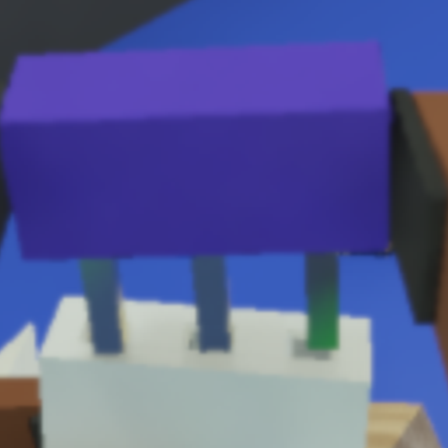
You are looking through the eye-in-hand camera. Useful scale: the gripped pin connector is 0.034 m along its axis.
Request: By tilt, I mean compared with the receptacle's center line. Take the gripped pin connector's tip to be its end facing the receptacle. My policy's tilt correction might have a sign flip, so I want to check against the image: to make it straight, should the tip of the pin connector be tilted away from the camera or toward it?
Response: The tip should be tilted toward the camera.
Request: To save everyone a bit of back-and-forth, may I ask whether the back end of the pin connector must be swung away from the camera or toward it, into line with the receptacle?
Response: Away
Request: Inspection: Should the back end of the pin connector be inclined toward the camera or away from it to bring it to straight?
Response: The back end should be inclined 9° away from the camera.
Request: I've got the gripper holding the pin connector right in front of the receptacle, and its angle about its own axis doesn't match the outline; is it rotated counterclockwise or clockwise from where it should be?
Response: It's rotated 3° counterclockwise from where it should be.
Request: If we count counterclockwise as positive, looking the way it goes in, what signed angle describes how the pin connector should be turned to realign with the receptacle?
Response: -3°
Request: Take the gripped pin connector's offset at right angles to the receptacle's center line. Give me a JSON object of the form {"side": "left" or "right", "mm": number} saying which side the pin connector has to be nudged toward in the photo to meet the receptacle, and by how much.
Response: {"side": "left", "mm": 0.9}
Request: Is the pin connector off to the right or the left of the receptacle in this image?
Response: The right
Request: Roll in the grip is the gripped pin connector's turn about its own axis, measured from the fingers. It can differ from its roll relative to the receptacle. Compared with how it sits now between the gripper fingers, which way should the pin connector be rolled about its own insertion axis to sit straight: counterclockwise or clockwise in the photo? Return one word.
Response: counterclockwise
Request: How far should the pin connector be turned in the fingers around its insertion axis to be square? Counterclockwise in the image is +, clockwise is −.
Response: 2°
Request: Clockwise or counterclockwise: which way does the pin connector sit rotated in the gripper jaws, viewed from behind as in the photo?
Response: Clockwise
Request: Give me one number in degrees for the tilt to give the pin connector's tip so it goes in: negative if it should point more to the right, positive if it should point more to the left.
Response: +5°
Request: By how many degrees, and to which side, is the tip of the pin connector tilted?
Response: 5° to the right
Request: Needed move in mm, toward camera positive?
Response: -4.4 mm
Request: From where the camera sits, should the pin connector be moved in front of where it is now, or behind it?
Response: behind
